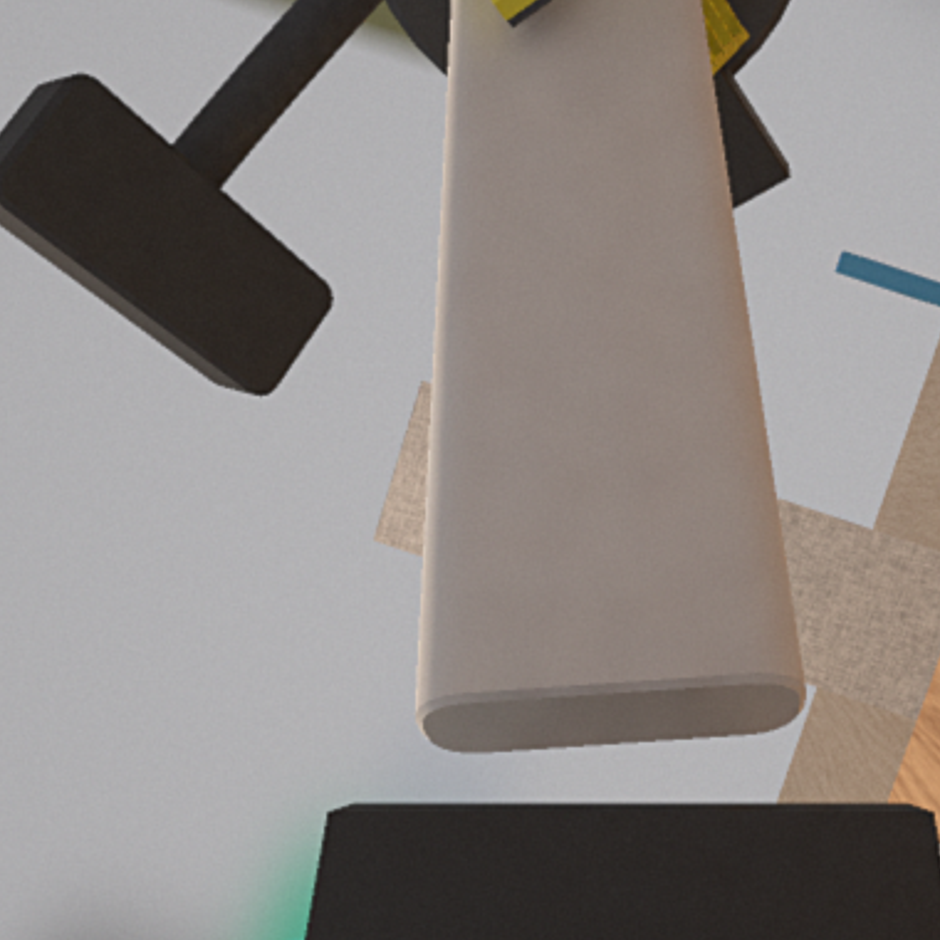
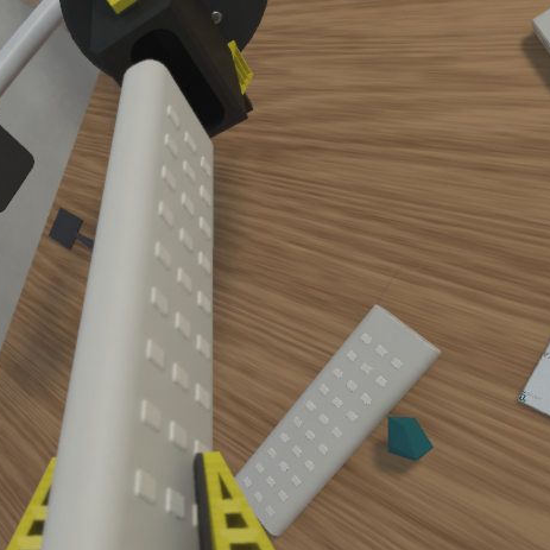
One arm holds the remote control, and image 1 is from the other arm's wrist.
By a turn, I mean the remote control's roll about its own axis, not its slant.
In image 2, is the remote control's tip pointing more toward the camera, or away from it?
Away
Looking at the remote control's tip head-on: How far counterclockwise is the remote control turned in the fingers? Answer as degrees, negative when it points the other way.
-31
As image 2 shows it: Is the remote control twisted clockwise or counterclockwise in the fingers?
Counterclockwise
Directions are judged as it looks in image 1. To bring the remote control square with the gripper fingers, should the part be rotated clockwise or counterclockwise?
Counterclockwise
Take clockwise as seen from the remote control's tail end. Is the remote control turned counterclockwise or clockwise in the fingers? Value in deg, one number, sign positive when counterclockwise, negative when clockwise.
31
